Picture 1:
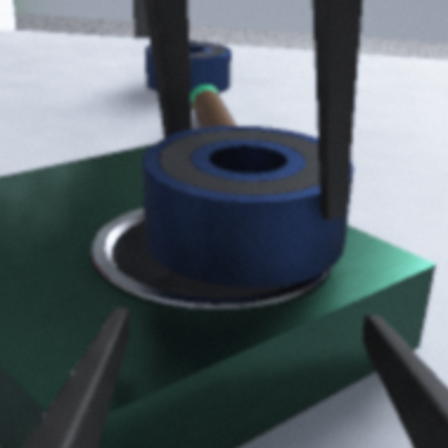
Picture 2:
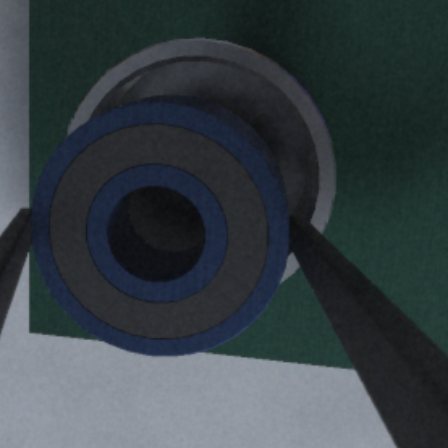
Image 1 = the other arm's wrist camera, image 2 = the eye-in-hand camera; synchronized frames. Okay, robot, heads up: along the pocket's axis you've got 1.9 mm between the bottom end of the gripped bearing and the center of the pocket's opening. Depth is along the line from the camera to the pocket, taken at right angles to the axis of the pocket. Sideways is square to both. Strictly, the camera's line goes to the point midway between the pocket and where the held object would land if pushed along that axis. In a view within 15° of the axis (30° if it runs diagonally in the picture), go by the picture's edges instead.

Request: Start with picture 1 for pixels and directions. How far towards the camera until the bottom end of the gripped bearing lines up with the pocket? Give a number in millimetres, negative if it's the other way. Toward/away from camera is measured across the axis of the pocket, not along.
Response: +1.0

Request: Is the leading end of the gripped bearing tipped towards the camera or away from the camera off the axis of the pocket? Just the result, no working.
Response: away
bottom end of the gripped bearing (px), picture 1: (244, 236)
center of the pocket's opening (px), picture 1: (213, 245)
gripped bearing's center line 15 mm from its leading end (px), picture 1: (247, 172)
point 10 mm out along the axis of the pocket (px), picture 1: (214, 203)
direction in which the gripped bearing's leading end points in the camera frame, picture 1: [-0.03, 0.86, 0.51]
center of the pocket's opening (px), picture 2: (194, 179)
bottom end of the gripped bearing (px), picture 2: (171, 209)
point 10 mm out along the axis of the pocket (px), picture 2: (188, 192)
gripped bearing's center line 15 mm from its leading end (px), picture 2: (158, 230)
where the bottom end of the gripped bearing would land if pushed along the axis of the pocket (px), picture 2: (172, 207)
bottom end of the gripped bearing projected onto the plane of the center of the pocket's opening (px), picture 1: (244, 244)
